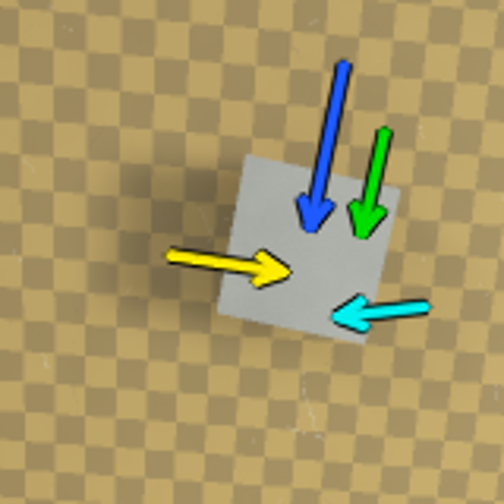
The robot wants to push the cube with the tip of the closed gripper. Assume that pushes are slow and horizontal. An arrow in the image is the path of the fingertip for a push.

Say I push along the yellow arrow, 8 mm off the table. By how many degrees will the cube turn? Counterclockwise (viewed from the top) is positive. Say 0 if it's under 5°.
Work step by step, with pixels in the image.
The push goes from (170, 255) to (283, 272).
In the image, it goes mostly right.
The center of mass is at (305, 249).
The push's line passes below the center of mass.
Pushing right, below the center of mass, turns it counterclockwise.
Answer: 14
